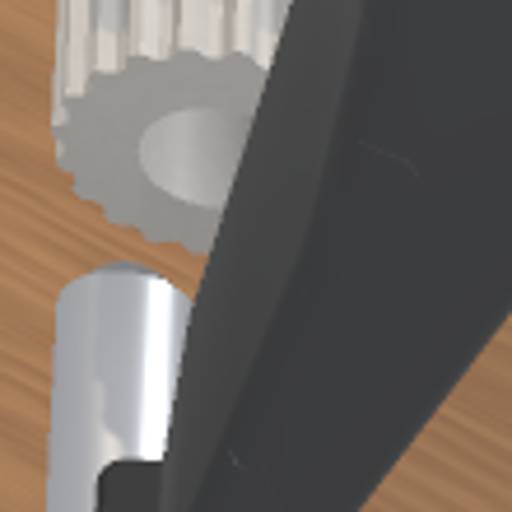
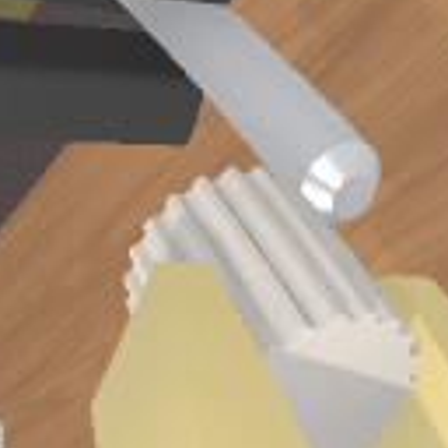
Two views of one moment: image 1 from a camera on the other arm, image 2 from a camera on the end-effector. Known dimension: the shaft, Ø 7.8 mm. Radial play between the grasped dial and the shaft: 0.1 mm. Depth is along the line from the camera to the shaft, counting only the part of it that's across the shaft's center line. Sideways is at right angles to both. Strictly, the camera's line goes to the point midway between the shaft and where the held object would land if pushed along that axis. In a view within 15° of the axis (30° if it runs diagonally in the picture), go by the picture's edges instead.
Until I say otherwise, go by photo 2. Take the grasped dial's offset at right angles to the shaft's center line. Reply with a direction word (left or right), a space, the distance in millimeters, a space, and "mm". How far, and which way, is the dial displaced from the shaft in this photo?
left 11.4 mm
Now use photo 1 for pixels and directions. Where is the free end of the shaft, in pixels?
x=129, y=283
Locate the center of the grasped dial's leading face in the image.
x=218, y=160
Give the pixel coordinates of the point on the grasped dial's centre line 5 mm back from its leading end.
x=221, y=74
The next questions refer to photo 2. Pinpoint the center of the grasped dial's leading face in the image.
x=221, y=259
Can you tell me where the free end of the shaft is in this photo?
x=352, y=197
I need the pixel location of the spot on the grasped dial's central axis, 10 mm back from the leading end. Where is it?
x=277, y=346
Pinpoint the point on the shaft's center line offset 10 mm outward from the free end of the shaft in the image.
x=418, y=277
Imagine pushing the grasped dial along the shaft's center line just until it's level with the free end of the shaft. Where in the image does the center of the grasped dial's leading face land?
x=220, y=257
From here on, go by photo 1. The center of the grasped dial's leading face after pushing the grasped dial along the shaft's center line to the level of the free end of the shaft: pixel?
x=217, y=163
